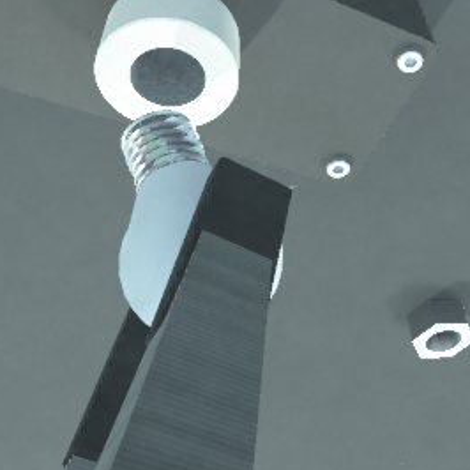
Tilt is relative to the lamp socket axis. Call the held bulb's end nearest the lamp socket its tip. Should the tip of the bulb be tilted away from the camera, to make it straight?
Yes

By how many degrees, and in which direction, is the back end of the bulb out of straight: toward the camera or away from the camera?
4°, away from the camera

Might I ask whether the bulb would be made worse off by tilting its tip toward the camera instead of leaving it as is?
Yes

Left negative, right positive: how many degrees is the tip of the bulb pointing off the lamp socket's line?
-20°

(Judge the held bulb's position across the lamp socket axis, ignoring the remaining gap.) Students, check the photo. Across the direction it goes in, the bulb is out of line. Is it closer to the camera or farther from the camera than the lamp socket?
Farther
